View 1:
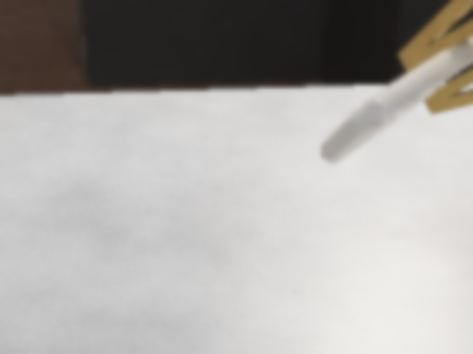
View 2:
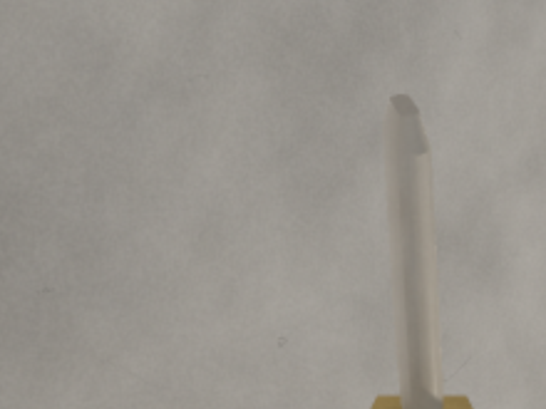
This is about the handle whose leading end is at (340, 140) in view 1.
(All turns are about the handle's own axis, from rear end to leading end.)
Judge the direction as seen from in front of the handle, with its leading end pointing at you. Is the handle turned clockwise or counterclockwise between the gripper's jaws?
counterclockwise
